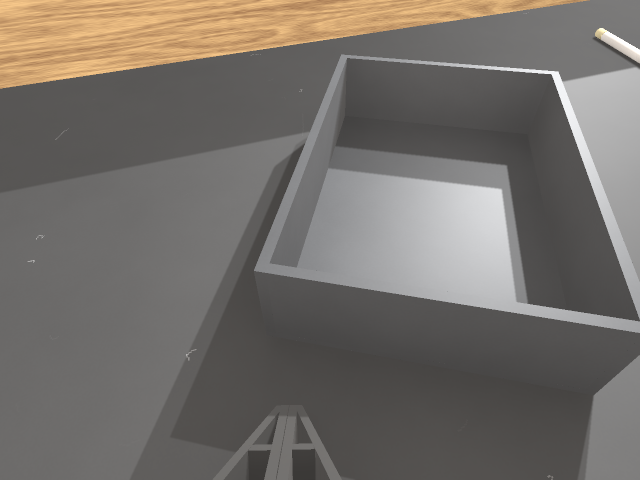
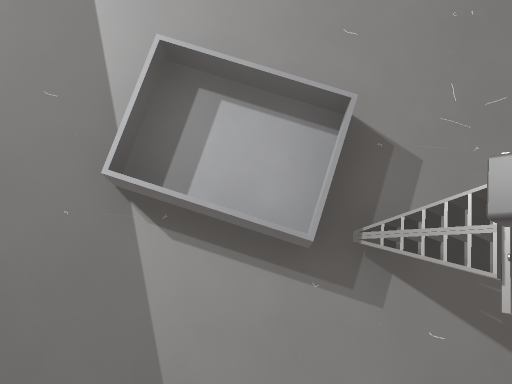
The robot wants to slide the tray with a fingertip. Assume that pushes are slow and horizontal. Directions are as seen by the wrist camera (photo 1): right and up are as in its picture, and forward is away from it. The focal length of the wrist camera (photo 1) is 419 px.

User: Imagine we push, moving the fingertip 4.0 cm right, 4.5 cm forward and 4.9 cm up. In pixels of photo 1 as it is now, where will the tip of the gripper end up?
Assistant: [391, 261]

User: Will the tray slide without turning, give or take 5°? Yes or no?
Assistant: Yes
